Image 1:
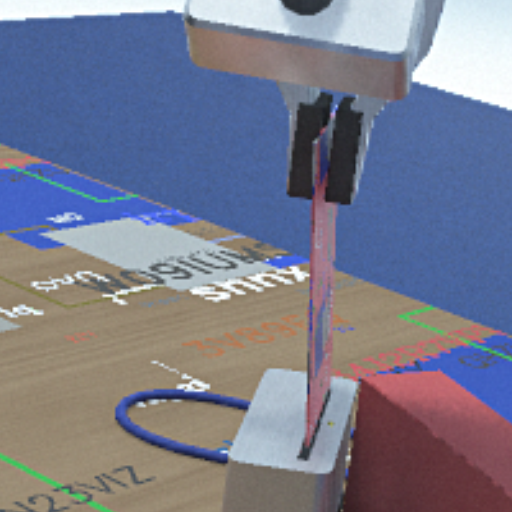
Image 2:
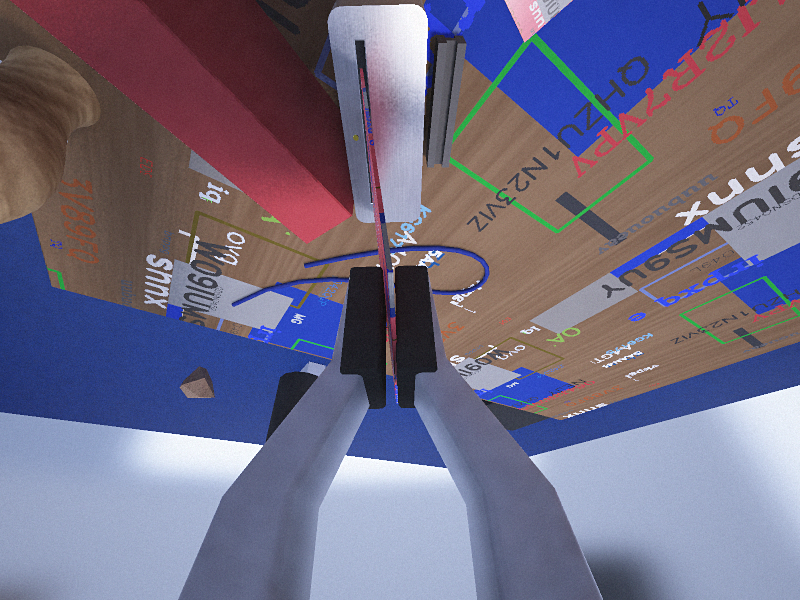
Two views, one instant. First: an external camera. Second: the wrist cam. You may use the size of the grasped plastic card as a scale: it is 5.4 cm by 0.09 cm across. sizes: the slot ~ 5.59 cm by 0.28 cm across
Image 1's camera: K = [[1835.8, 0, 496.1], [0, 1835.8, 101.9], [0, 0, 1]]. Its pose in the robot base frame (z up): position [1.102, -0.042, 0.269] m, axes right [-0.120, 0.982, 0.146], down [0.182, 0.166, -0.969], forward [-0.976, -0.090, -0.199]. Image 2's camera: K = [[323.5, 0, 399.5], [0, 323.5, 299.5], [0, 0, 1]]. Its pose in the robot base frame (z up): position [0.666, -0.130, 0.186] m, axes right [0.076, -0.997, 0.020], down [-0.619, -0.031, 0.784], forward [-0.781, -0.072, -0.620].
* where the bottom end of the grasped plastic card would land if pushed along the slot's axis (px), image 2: (369, 152)
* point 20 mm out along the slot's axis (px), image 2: (365, 166)
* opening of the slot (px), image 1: (315, 422)
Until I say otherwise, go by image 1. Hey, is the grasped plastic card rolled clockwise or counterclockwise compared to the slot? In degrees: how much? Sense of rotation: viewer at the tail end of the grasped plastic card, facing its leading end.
0.0 degrees
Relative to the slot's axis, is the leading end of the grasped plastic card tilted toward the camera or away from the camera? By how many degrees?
1.1 degrees toward
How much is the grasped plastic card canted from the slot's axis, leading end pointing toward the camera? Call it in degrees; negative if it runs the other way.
1.1
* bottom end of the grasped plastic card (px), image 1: (318, 413)
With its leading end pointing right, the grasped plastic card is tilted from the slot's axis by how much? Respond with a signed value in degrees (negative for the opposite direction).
5.8
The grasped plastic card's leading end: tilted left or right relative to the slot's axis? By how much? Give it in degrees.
5.8 degrees right
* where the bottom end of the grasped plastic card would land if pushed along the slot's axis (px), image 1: (318, 414)
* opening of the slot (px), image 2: (368, 137)
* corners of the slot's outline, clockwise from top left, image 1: (322, 387), (331, 388), (307, 460), (297, 458)
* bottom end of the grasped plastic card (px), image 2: (369, 153)
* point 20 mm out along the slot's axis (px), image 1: (324, 356)
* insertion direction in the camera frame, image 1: [-0.15, 0.97, 0.20]
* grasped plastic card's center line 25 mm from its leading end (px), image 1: (321, 330)
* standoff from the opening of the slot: 0 mm
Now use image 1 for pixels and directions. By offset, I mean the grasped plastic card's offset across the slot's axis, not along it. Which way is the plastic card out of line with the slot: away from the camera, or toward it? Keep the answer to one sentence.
It is out of line away from the camera.
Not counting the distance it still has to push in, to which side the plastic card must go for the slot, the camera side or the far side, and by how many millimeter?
To the camera side, 6 mm.
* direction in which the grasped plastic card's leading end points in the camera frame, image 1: [-0.04, 0.98, 0.19]
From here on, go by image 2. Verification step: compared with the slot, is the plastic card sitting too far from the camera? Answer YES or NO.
YES
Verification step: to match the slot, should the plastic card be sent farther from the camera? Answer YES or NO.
NO
